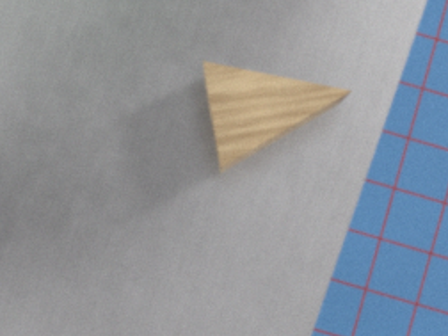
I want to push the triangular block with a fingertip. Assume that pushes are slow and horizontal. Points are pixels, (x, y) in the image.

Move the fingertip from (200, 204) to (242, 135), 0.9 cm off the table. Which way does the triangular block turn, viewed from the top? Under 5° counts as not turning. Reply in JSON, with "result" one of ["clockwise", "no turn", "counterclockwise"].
{"result": "no turn"}

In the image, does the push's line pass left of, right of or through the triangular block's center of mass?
Through it

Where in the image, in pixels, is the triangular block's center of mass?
(256, 112)

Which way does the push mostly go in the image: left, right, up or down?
up
